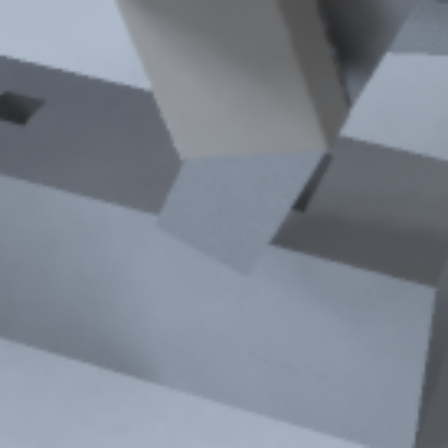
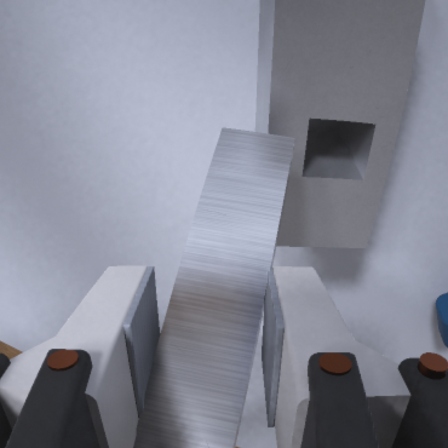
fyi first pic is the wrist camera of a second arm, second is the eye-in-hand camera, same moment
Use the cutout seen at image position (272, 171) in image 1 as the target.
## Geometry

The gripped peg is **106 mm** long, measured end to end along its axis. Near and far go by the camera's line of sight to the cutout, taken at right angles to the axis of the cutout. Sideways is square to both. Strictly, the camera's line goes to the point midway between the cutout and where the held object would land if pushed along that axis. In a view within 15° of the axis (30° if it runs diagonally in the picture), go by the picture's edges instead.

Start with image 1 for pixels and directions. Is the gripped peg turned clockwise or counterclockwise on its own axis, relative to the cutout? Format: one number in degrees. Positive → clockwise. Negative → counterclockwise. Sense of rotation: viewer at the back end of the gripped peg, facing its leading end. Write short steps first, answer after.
Across its leading end, its midline runs from [177, 187] to [268, 237]
Matched to the cutout, that would run from [177, 187] to [268, 237]
So it's rolled about 0°
So: 0
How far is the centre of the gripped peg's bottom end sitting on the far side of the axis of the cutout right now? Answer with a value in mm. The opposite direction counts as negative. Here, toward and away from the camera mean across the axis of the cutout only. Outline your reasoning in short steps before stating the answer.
Image 1: leading end at [222, 212], cutout at [272, 171]
Image 2: leading end at [257, 155], cutout at [338, 150]
Let g be the gap along the axis, d the offset away from image 1's camera, and s the offset to the right in image 1
s ≈ -9.2 mm
In image 1 it looks -7.8 mm out along the axis: 0.8 g + 0.6 d + 0.01 s = -7.8
In image 2 it looks -20.7 mm across the axis (right is positive): 0.97 d - 0.22 s = -20.7
Solving: g = 7.9 mm, d = -23.4 mm
So: -23.4
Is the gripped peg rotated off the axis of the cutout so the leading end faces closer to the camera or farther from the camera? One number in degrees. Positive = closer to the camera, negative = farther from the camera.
-20
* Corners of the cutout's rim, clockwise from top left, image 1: [243, 133], [334, 155], [303, 212], [207, 188]
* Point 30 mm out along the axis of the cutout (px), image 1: [279, 44]
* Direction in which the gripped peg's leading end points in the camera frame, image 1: [-0.33, 0.64, 0.70]
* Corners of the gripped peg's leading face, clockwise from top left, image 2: [222, 127], [294, 138], [288, 182], [225, 171]
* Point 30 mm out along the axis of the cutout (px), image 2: [364, 206]
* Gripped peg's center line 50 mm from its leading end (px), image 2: [217, 323]
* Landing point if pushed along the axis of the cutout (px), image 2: [255, 143]
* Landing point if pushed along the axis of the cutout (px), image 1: [221, 245]
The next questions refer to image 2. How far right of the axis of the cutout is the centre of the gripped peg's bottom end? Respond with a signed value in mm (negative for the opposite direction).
-22.8
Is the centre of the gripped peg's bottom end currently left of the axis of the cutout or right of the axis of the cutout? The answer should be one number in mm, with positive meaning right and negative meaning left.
-22.8
